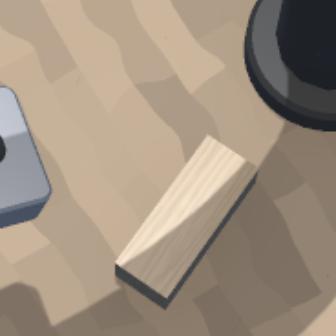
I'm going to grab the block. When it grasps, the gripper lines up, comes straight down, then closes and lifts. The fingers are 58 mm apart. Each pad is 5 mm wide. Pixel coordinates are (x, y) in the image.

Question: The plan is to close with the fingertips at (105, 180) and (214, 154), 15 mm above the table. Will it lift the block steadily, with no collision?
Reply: No.
